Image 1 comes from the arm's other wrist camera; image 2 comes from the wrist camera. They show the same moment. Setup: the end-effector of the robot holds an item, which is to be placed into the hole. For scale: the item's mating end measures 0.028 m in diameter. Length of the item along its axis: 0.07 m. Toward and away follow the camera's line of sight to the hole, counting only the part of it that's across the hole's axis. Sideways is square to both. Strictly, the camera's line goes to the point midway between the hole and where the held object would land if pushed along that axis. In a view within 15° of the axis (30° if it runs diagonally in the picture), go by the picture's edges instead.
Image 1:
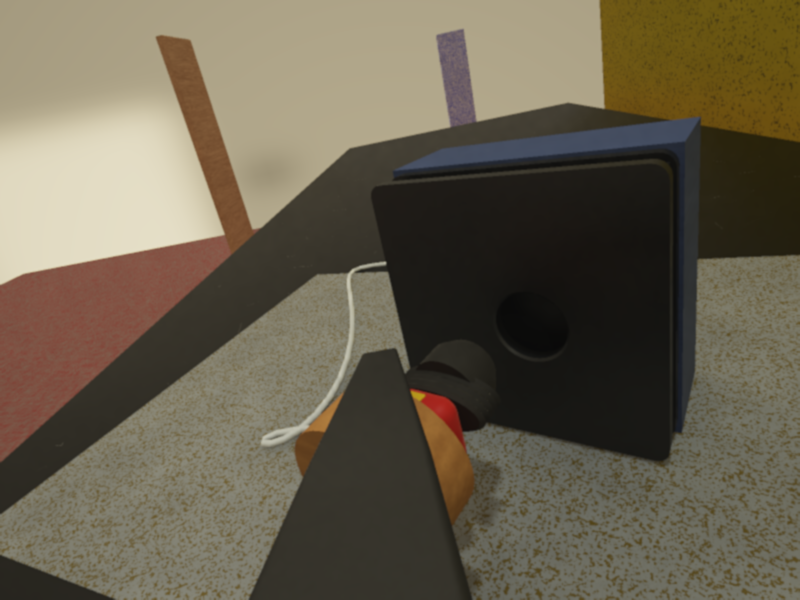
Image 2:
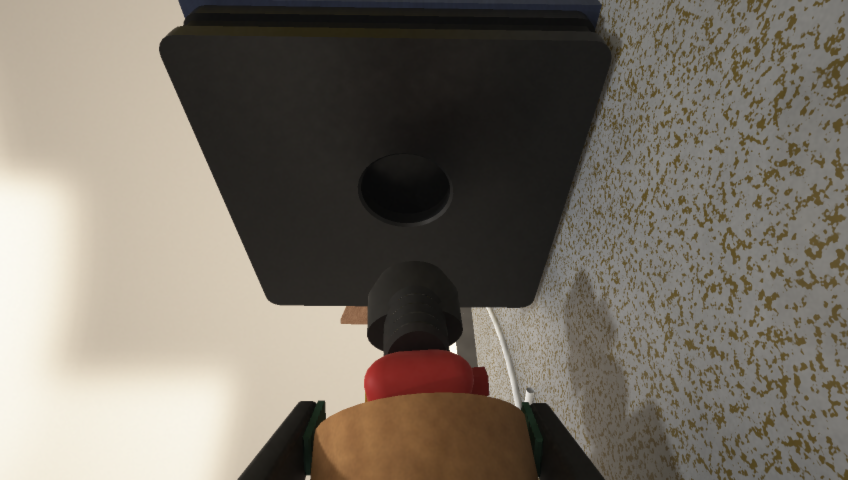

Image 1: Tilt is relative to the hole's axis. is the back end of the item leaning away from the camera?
yes

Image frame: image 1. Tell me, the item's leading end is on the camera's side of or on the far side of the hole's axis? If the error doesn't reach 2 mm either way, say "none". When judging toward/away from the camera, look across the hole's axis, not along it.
Far side

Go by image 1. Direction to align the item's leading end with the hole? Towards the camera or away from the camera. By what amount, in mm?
Towards, 11.1 mm
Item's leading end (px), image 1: [470, 362]
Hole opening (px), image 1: [529, 327]
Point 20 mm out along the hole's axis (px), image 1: [510, 352]
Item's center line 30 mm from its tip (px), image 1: [429, 412]
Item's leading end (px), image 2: [412, 281]
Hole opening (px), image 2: [405, 193]
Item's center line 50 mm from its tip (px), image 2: [422, 448]
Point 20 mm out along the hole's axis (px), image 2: [403, 235]
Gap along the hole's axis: 26.8 mm
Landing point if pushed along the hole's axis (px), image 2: [414, 223]
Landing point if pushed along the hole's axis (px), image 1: [497, 329]

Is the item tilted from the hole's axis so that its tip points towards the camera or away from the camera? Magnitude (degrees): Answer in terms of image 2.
Towards, 2 degrees
